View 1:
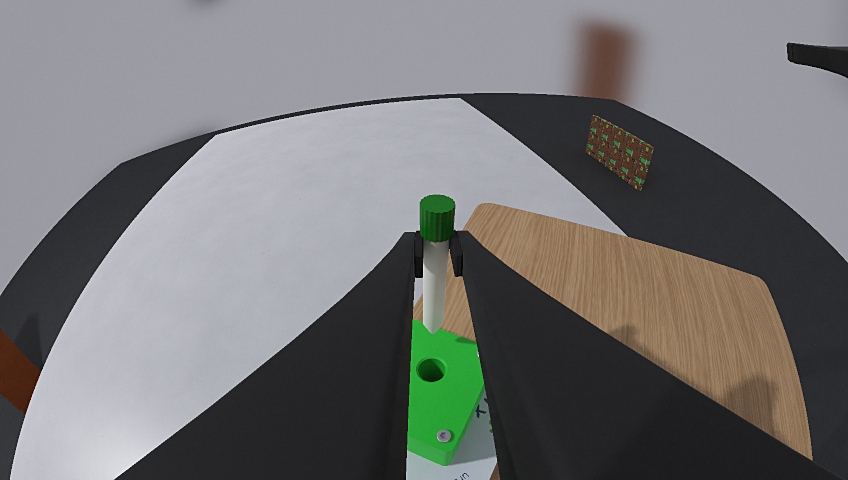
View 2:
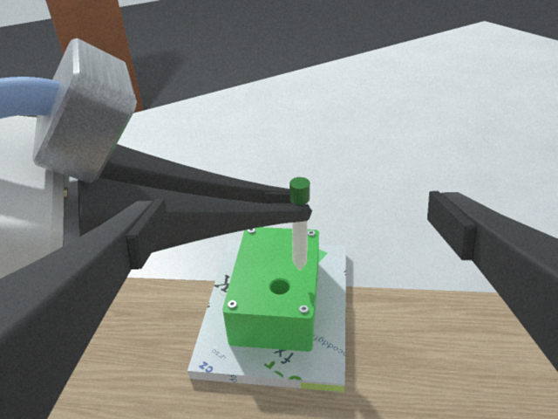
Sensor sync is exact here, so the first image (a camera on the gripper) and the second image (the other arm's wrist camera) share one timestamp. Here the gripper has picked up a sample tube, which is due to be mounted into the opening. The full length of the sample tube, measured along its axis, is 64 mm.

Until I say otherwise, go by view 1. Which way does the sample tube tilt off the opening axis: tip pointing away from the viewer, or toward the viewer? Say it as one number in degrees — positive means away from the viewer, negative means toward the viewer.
0

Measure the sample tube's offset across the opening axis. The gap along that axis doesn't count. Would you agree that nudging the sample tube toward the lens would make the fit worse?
No

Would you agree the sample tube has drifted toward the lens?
No

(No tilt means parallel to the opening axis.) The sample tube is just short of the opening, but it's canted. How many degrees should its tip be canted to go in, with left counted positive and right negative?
-2°

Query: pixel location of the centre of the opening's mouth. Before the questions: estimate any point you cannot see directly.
(431, 369)

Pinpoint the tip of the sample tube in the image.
(432, 331)

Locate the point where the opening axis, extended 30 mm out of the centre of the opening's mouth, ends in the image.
(430, 329)

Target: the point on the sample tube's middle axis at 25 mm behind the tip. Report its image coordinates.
(434, 293)

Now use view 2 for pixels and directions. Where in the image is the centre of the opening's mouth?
(279, 286)

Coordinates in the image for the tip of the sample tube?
(299, 269)

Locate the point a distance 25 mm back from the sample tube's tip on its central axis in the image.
(299, 238)

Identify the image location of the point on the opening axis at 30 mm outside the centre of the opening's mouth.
(278, 249)

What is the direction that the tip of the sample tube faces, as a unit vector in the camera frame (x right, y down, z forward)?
[0.03, 0.78, 0.63]

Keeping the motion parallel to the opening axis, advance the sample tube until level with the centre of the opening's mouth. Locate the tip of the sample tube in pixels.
(299, 281)

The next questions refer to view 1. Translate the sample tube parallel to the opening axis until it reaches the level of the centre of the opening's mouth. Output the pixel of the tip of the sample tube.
(432, 344)
